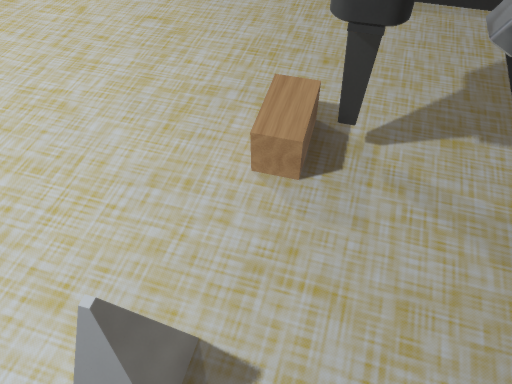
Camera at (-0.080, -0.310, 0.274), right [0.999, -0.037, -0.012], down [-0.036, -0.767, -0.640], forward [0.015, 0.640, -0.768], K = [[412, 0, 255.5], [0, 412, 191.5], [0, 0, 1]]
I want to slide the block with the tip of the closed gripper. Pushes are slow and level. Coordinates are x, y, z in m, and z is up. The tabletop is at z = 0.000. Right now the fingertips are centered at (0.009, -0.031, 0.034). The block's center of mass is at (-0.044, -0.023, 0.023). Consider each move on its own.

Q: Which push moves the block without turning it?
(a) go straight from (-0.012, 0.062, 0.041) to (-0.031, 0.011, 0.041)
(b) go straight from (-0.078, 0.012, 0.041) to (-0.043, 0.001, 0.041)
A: (a)
